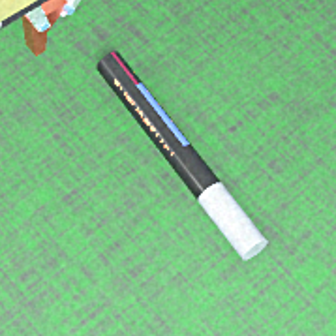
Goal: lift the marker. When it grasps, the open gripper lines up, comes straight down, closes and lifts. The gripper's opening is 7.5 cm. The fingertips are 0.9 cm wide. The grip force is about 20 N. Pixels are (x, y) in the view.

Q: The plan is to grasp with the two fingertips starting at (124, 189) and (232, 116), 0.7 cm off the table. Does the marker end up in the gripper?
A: Yes
